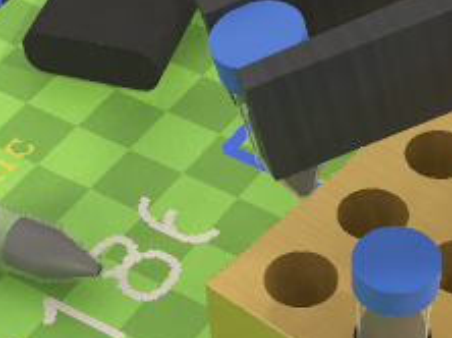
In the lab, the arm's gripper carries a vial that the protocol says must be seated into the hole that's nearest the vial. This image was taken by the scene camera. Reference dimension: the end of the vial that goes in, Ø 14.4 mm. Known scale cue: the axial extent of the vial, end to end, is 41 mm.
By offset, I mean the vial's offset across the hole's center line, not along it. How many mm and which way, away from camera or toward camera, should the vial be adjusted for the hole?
1 mm toward the camera.
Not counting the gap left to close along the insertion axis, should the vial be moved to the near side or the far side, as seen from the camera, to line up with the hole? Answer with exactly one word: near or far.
near
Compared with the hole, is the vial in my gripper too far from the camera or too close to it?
It's too far from the camera.
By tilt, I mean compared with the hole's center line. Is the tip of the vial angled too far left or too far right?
Too far right
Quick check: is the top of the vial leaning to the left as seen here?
Yes.
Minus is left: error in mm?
1 mm
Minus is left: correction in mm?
-1 mm
